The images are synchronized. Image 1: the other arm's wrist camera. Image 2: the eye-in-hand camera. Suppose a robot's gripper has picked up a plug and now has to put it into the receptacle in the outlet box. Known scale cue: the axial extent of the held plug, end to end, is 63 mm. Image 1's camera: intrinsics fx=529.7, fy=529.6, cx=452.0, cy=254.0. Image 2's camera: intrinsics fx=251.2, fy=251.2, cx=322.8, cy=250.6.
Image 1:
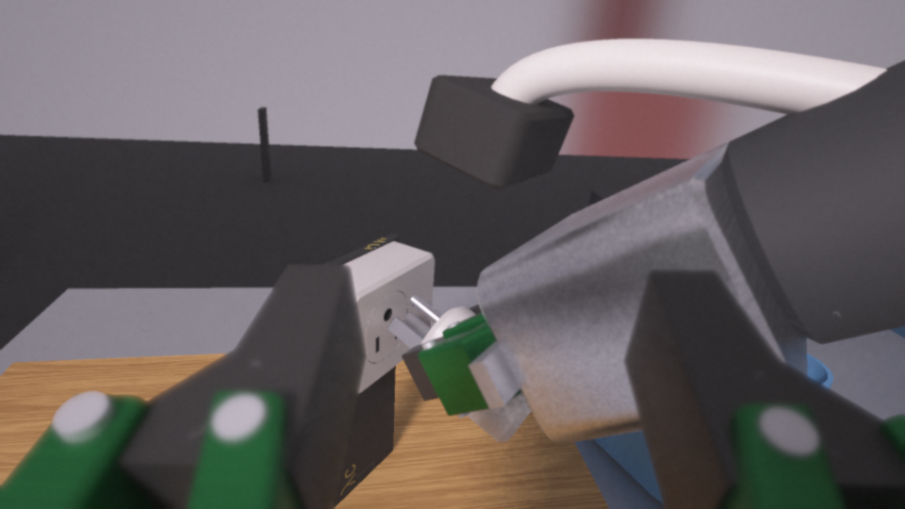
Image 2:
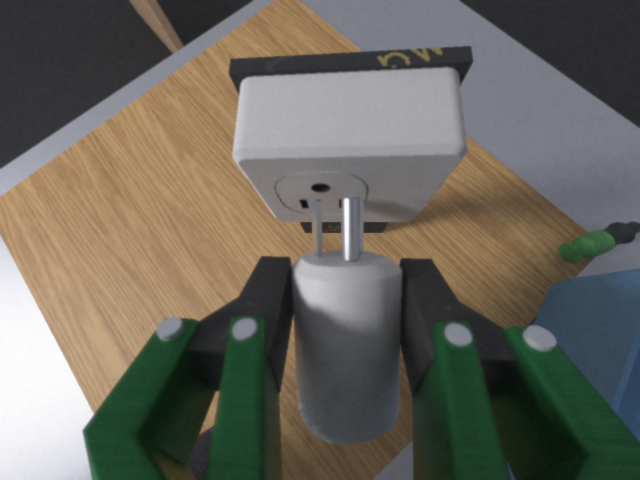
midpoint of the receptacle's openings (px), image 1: (387, 327)
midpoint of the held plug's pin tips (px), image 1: (404, 309)
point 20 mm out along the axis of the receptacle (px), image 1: (427, 344)
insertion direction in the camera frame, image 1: [-0.85, -0.27, 0.46]
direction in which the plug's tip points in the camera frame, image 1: [-0.77, -0.58, 0.27]
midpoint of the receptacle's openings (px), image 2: (322, 197)
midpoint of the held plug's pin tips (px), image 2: (342, 198)
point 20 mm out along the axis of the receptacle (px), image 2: (320, 260)
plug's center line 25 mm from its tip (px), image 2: (343, 286)
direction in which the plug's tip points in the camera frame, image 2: [-0.02, -0.99, -0.14]
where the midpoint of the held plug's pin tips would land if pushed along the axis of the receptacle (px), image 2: (342, 186)
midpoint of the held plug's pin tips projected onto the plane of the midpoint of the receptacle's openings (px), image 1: (397, 306)
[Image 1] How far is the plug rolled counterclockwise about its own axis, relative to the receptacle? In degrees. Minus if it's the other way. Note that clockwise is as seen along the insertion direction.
-20
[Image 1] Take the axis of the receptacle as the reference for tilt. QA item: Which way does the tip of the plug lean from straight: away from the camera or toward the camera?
The tip leans 14° toward the camera.
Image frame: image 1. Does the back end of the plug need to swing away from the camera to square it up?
No
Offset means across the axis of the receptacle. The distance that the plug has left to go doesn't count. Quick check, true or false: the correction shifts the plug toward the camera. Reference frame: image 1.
True
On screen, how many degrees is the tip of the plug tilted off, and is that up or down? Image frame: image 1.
17°, up
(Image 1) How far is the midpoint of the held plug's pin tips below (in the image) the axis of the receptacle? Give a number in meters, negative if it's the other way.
-0.0092
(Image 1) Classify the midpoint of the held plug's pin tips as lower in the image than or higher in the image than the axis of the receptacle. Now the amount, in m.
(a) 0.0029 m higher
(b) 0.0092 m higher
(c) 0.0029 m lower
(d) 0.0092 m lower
b
